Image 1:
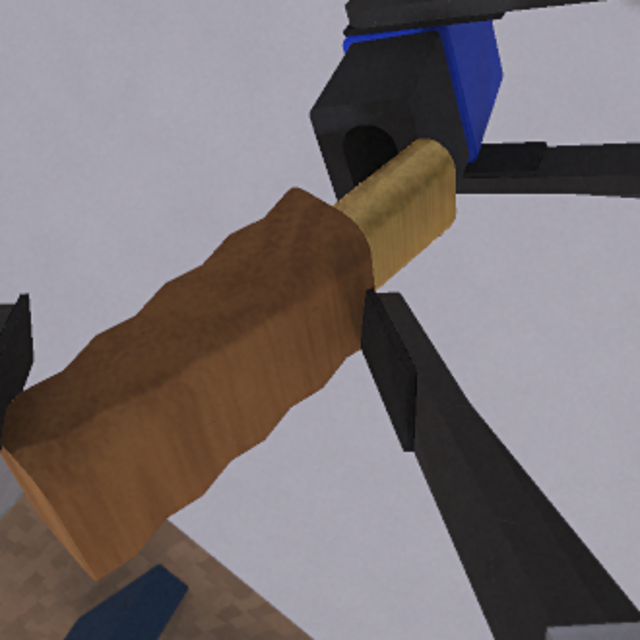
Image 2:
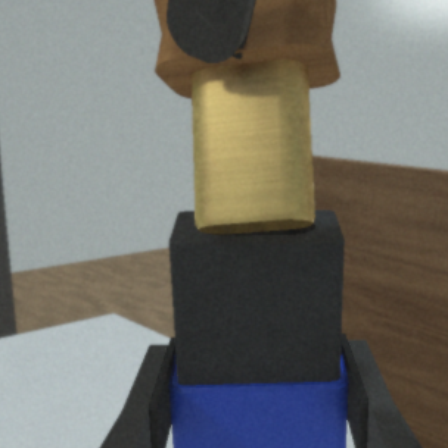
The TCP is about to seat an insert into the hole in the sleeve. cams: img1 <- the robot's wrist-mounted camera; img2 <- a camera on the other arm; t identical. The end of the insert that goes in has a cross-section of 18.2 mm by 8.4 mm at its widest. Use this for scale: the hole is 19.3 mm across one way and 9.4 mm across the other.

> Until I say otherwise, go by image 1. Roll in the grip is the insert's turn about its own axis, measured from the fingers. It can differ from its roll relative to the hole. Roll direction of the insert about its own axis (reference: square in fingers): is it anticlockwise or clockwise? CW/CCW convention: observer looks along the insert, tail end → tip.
anticlockwise
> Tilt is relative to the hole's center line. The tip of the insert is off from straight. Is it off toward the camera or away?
toward
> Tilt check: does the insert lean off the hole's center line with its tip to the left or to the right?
right
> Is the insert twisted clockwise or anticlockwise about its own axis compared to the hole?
clockwise
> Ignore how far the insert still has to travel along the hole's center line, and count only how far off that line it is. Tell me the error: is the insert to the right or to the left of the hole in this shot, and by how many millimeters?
To the right, 9.5 millimeters
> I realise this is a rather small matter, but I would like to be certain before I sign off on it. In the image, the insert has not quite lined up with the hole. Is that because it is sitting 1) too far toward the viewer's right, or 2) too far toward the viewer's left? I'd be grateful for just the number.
1
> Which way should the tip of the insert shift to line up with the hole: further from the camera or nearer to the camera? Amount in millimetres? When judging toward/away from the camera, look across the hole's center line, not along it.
further, 5.6 mm
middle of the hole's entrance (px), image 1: (377, 174)
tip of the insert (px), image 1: (436, 181)
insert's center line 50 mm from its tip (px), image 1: (203, 374)
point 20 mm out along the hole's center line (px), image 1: (344, 245)
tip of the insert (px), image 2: (255, 227)
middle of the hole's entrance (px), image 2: (257, 226)
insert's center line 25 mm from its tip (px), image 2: (249, 67)
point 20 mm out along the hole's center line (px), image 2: (255, 103)
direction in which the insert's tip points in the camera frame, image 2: [0.05, 0.99, -0.12]
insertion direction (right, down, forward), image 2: [-0.02, 0.92, 0.38]
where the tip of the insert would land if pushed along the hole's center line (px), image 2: (255, 248)
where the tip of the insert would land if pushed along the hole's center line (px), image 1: (440, 170)
